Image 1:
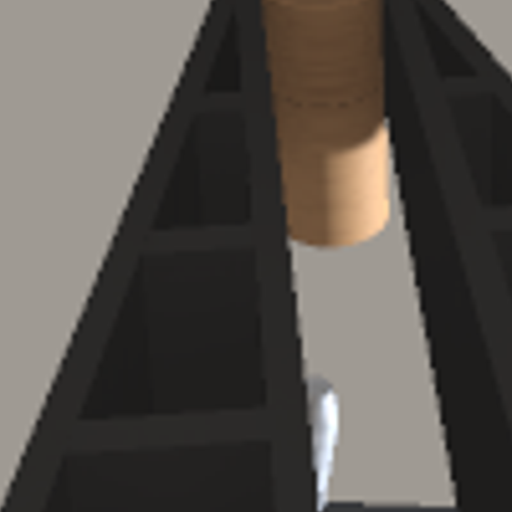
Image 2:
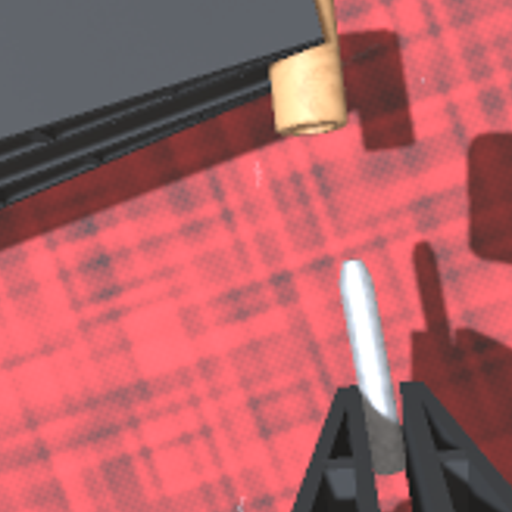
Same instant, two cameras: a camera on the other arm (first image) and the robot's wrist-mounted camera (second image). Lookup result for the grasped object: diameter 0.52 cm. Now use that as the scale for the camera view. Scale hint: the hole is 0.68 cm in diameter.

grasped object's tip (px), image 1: (318, 386)
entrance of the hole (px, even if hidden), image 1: (330, 217)
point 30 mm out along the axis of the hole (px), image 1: (342, 492)
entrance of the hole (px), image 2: (312, 128)
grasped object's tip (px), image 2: (351, 260)
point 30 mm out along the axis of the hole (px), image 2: (334, 325)
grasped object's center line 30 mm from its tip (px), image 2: (388, 453)
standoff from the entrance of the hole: 21 mm
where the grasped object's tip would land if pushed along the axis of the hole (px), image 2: (336, 127)
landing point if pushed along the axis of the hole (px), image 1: (309, 198)
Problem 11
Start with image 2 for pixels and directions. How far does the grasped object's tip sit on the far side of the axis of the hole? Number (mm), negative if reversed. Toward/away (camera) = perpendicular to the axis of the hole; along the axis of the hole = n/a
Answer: 1
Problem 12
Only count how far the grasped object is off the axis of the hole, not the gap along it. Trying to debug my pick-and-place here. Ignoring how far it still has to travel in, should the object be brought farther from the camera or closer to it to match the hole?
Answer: Closer
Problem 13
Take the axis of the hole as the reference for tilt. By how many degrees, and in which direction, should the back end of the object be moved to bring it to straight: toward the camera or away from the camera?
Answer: 10°, toward the camera
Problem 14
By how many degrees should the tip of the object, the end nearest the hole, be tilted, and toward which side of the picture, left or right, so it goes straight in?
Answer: 4° to the right
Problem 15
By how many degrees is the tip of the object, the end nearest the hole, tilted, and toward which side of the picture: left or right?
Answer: 4° to the left
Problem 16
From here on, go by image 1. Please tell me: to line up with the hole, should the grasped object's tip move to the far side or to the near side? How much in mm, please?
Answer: near side, 3 mm
